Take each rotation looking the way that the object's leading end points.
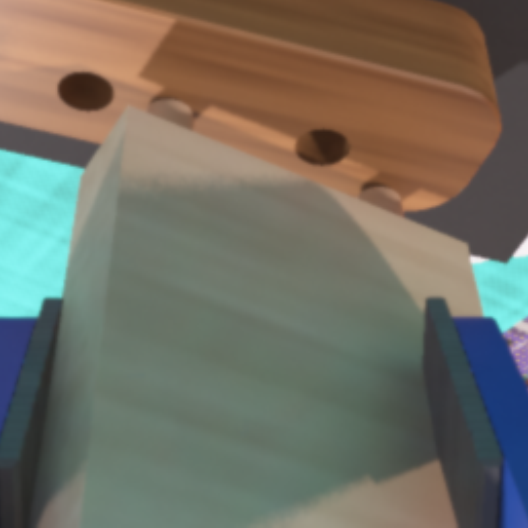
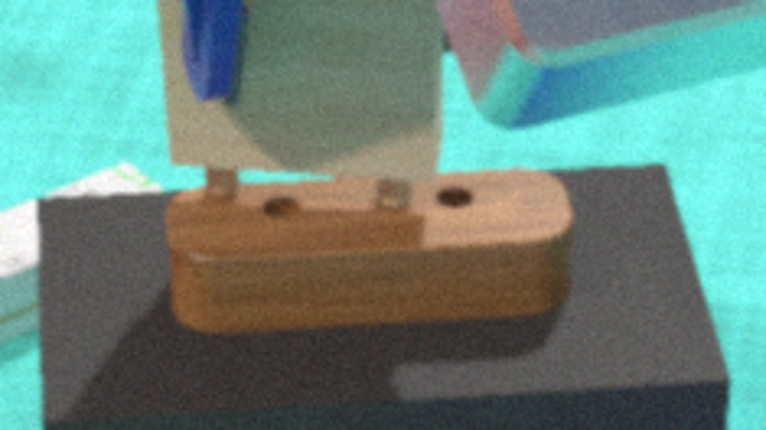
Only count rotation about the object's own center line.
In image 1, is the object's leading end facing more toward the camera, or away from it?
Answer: Away
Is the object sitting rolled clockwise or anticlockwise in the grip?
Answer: Clockwise
